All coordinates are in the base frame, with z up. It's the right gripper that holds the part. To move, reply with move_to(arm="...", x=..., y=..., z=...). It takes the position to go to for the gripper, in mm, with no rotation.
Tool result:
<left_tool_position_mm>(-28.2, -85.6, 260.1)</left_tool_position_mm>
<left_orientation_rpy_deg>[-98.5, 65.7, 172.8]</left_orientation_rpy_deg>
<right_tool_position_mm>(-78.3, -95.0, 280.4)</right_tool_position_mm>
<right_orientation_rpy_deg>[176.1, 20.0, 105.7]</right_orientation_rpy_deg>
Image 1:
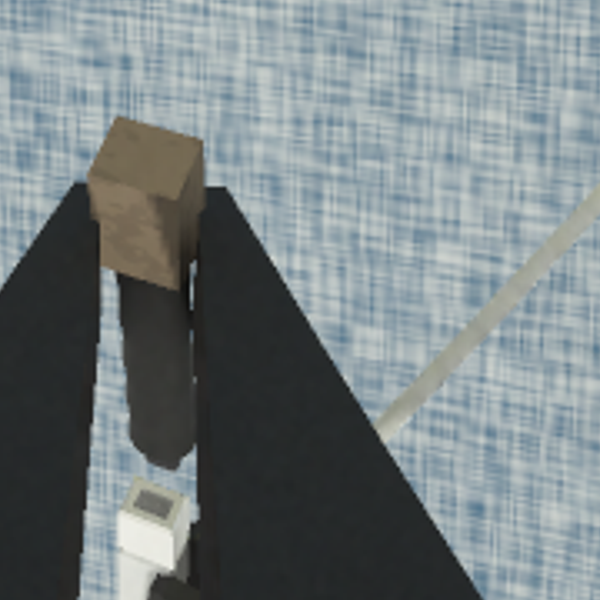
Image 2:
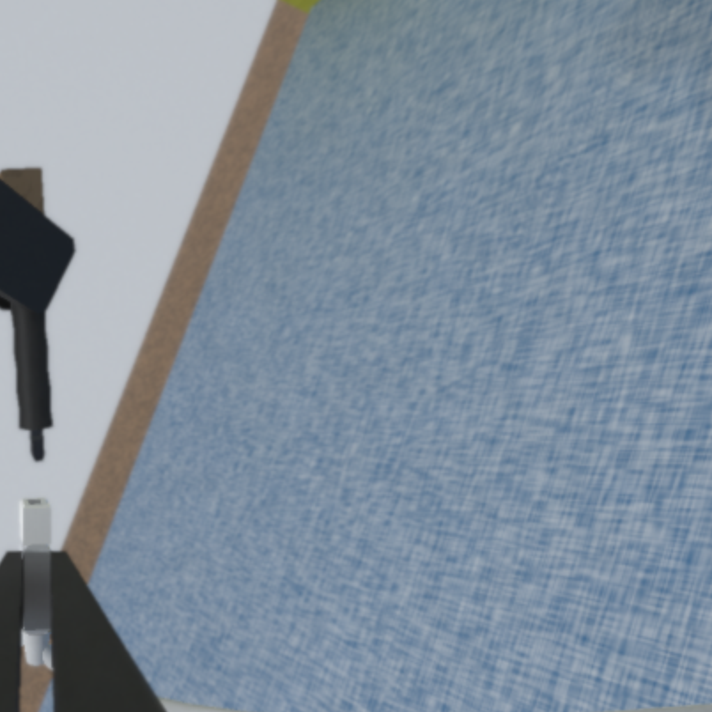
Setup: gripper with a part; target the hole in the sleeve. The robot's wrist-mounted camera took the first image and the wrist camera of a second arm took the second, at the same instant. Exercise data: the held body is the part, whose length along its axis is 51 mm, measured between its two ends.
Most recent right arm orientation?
[176.1, 20.0, 105.7]
